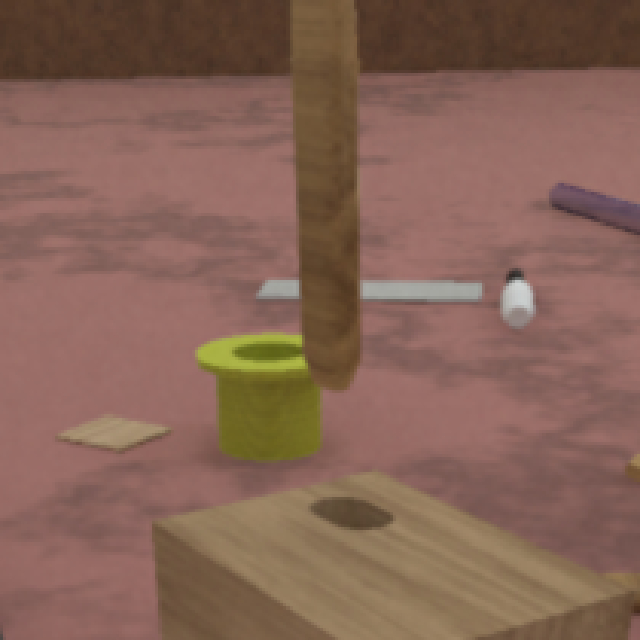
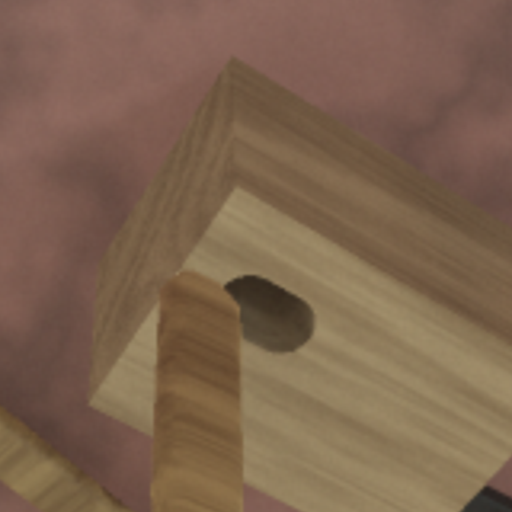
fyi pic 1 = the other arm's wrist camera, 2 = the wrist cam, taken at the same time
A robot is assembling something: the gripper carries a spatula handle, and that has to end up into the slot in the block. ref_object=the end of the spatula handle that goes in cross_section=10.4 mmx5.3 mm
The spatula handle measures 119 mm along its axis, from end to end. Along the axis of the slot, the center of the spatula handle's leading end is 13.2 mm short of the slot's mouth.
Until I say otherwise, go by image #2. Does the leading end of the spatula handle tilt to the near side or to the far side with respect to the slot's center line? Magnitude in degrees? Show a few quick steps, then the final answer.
If it were straight, the spatula handle would be seen about 31° from end-on
It's seen about 34° from end-on
Its tail end leans 34 - 31 = 3° to the far side, so its leading end points to the near side
Answer: 3° to the near side
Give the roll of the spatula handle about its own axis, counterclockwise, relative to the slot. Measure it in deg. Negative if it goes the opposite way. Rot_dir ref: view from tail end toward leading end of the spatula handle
+3
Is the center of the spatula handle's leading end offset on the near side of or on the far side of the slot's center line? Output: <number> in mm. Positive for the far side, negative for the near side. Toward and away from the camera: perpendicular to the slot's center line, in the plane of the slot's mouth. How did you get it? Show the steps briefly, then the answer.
Image #2: leading end at (200, 286), slot at (265, 315)
Image #1: leading end at (332, 385), slot at (351, 513)
Let g be the gap along the axis, d the offset away from image #2's camera, and s the offset to the right in image #2
s ≈ -8.1 mm
In image #2 it looks -3.9 mm out along the axis: 0.53 g + 0.85 d + 0.03 s = -3.9
In image #1 it looks 17.4 mm out along the axis: 0.94 g - 0.31 d - 0.12 s = 17.4
Solving: g = 13.3 mm, d = -12.6 mm
Answer: -12.6
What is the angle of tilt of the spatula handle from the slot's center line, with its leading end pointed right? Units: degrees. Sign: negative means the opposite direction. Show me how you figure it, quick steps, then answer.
Leading end at (200, 286)
30 mm back along its center line: (198, 443)
If it were straight, that would be at (200, 435)
The difference has a component of 3.3 px left
At about 9.15 px/mm, that's 3.3 / 9.15 = 0.4 mm
Its tail end leans asin(0.4 / 30) = 1° that way, so its leading end points right
Answer: +1
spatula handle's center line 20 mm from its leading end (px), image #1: (328, 231)
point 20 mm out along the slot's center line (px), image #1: (352, 362)
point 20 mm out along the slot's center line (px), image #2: (270, 404)
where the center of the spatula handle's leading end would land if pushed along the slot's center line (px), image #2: (199, 229)
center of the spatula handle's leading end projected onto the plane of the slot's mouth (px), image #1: (332, 478)
